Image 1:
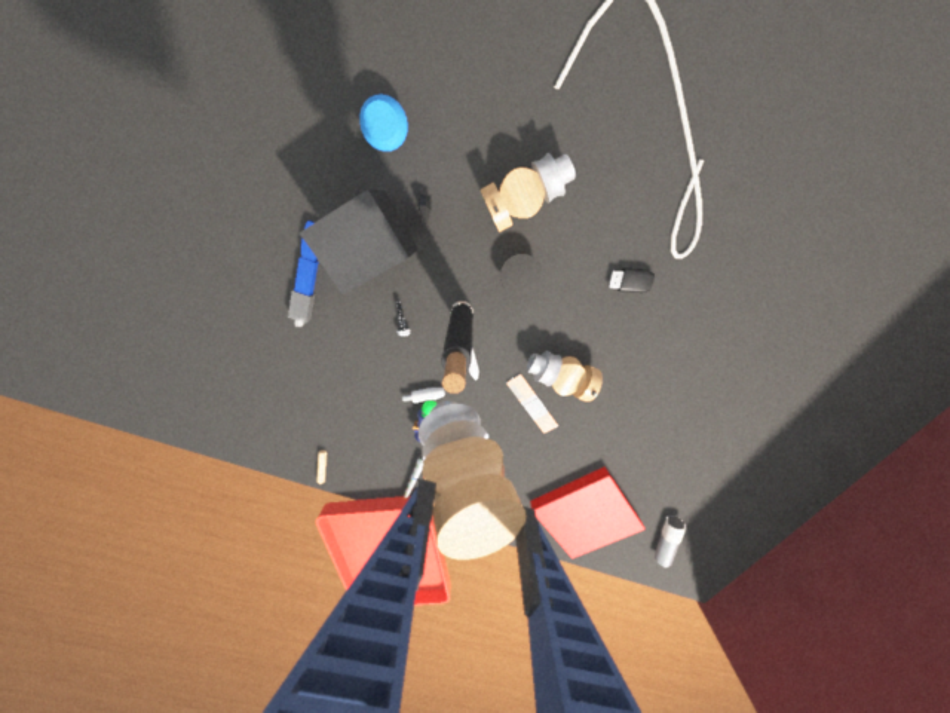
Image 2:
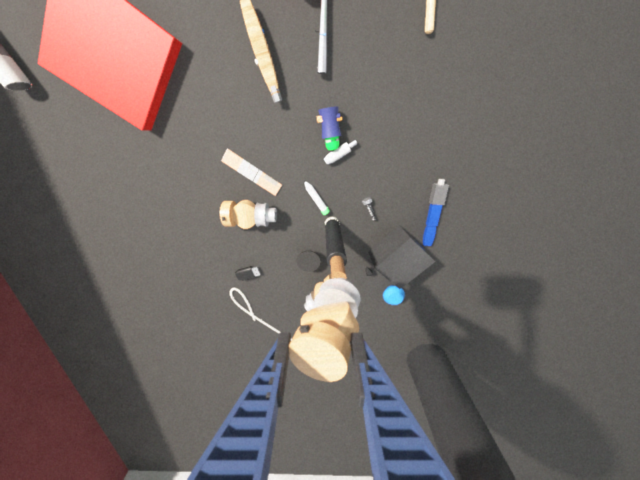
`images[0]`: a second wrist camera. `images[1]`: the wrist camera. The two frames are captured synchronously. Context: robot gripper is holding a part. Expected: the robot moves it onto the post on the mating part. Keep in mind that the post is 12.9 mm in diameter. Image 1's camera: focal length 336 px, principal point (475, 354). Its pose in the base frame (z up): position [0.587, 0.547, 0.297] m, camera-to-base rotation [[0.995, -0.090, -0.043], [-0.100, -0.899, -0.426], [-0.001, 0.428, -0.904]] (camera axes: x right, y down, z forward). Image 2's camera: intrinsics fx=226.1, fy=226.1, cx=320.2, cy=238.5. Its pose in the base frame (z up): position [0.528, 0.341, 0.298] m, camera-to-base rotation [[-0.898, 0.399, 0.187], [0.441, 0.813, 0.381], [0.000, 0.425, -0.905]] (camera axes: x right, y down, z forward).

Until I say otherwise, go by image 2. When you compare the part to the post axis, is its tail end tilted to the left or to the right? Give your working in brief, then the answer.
Leading end at (342, 287)
50 mm back along its center line: (324, 337)
If it were straight, that would be at (350, 340)
The difference has a component of 25.1 px to the left
At about 1.7 px/mm, that's 25.1 / 1.7 = 14.8 mm
Its tail end leans asin(14.8 / 50) = 17° that way, so its leading end points to the right
=> left
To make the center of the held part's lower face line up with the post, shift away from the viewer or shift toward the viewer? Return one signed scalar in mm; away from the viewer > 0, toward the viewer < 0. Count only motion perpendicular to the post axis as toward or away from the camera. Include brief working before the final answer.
Image 2: leading end at (342, 287), post at (339, 278)
Image 1: leading end at (445, 414), post at (453, 383)
Let g be the gap along the axis, d the offset away from image 2's camera, and s the offset to the right in image 2
s ≈ 1.9 mm
In image 2 it looks 7.4 mm out along the axis: 0.58 g + 0.82 d - 0.01 s = 7.4
In image 1 it looks 16.4 mm out along the axis: 0.51 g - 0.86 d - 0.07 s = 16.4
Solving: g = 21.7 mm, d = -6.3 mm
=> 6.3
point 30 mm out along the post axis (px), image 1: (450, 414)
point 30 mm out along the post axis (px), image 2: (341, 300)
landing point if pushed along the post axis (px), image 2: (340, 271)
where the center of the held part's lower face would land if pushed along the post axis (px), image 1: (448, 392)
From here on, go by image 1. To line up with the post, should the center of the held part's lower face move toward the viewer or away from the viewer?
toward
